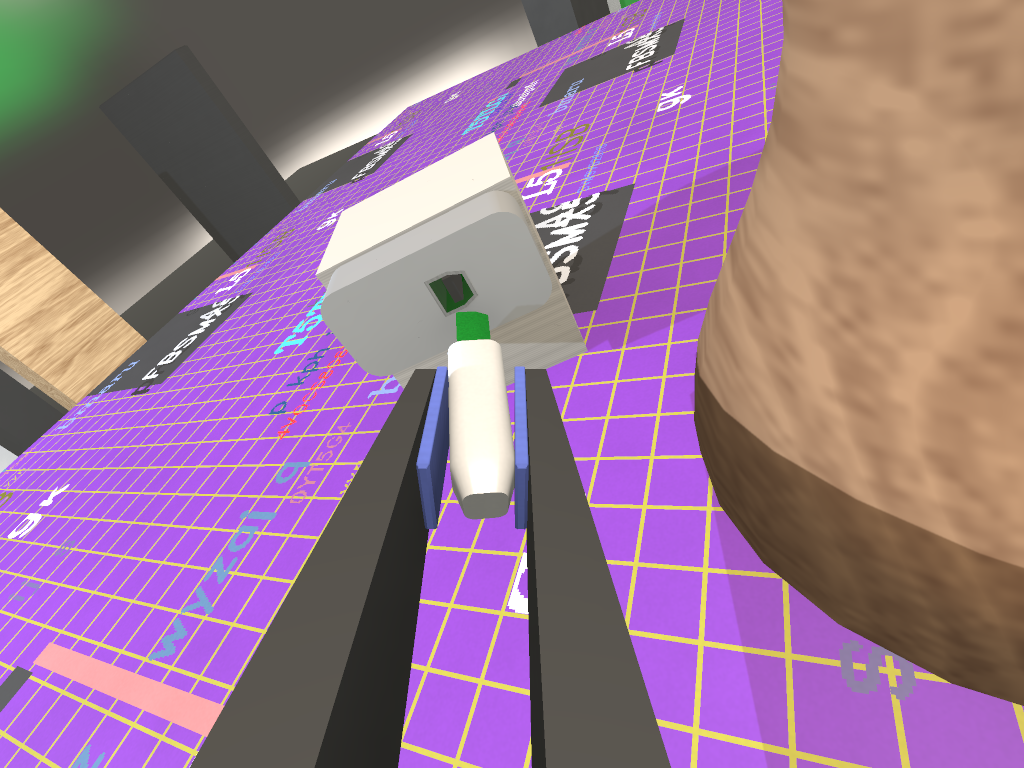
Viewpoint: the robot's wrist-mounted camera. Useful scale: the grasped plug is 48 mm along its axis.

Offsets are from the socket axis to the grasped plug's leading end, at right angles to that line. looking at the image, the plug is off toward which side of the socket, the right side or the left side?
the right side

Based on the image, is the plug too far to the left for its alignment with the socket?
No

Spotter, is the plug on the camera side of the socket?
No

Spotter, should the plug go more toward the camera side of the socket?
Yes

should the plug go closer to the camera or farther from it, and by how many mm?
closer to the camera, 8 mm

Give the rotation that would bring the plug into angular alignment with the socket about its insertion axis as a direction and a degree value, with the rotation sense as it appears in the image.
anticlockwise 24.2 deg

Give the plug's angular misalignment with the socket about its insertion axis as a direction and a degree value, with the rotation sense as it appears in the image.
clockwise 24.2 deg

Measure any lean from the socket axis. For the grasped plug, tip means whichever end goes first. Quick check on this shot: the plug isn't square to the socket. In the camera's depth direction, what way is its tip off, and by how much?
Toward the camera, 7.9°

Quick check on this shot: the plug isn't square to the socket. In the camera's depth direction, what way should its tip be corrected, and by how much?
Away from the camera, 7.9°

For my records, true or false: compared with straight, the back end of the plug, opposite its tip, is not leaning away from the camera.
False
